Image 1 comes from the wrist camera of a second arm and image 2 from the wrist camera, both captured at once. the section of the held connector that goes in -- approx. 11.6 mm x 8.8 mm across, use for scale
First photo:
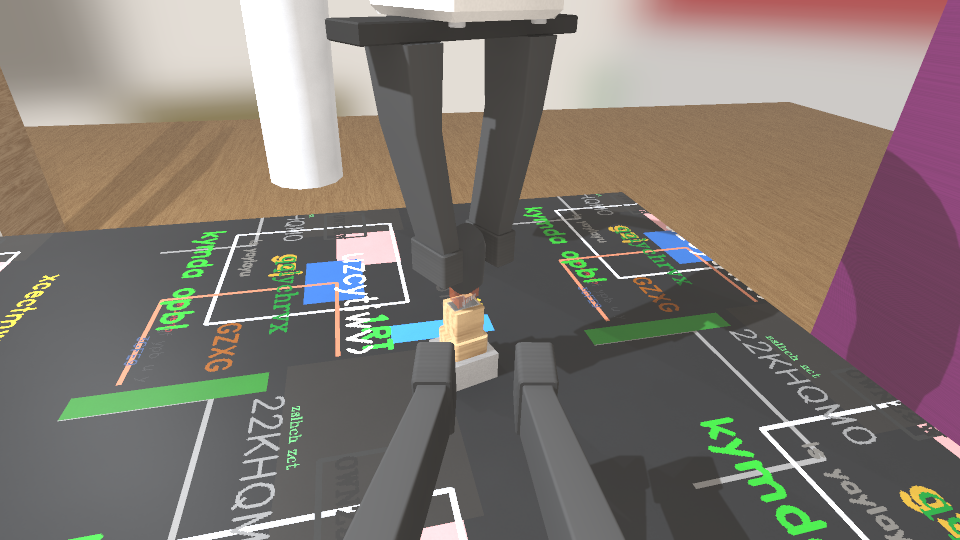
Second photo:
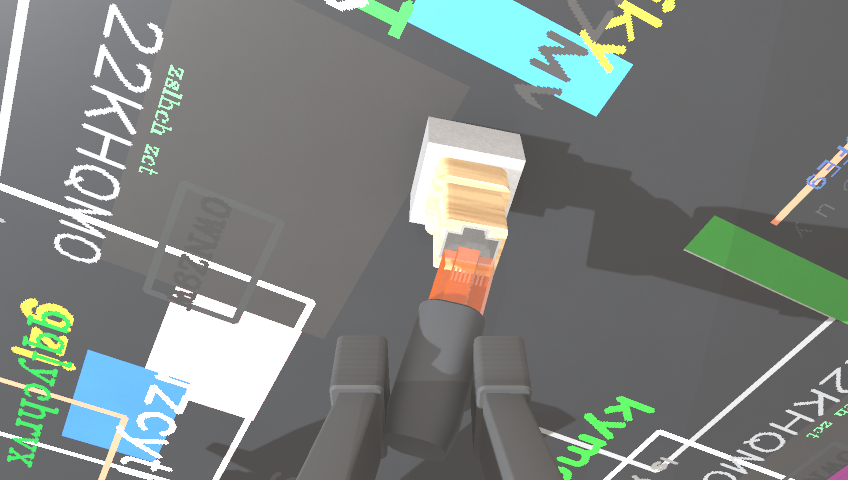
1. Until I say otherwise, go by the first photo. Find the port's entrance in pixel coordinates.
(463, 303)
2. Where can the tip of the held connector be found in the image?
(464, 297)
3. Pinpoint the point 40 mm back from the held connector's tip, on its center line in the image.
(465, 243)
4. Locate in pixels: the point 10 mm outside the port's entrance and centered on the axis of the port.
(463, 285)
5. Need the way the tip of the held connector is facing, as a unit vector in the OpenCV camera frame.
[-0.04, 0.58, 0.82]
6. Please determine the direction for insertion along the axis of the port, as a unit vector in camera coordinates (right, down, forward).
[-0.02, 0.87, 0.49]
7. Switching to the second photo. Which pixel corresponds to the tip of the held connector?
(469, 260)
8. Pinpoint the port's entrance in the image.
(469, 248)
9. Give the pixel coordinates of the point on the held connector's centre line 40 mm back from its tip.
(421, 424)
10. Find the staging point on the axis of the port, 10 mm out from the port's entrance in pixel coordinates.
(471, 275)
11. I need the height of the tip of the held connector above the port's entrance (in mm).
3.7 mm
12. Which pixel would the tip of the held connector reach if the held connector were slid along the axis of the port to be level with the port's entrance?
(468, 251)
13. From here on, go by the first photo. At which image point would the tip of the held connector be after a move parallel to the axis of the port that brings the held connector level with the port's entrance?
(464, 304)
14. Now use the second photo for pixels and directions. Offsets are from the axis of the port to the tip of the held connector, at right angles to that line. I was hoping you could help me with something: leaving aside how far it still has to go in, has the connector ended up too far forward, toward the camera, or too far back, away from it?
back
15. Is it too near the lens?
No
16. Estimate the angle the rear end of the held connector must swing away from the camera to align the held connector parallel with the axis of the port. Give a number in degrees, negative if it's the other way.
-19.0
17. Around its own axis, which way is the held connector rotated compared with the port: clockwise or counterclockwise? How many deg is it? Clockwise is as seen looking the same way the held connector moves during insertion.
counterclockwise, 12.1°
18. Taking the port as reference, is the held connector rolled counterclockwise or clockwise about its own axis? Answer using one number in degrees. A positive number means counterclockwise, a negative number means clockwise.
12.1
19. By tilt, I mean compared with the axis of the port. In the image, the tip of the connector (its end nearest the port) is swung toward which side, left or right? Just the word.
right
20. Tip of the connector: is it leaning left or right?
Right.
